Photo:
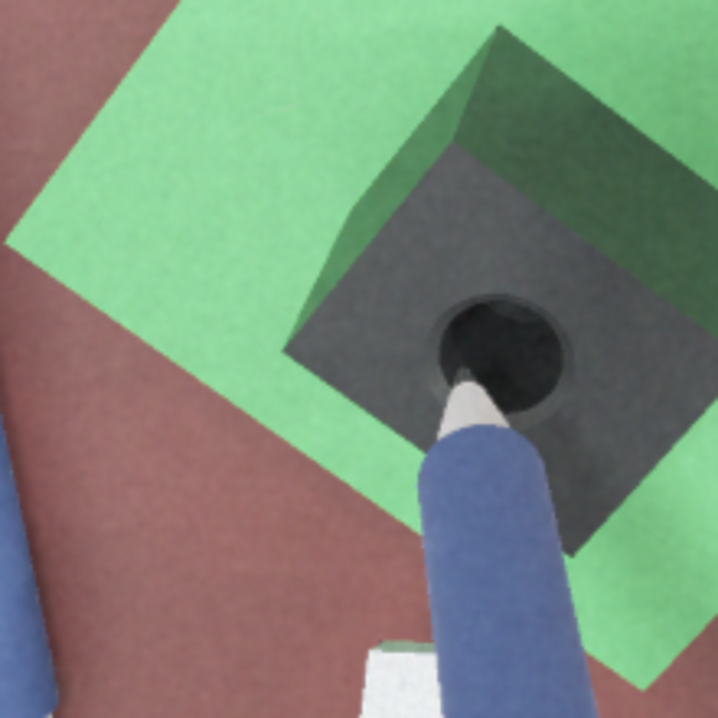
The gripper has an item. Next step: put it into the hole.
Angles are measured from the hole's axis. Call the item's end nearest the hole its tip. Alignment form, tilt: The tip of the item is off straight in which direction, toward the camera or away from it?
The tip is off straight by 3.3° away from the camera.
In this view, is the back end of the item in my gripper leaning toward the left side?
No
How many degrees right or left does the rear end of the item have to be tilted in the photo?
11.3° left.
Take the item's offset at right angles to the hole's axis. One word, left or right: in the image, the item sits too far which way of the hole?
left
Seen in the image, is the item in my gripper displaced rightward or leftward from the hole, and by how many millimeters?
Leftward, 3 mm
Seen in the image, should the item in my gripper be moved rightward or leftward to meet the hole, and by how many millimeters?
Rightward, 3 mm
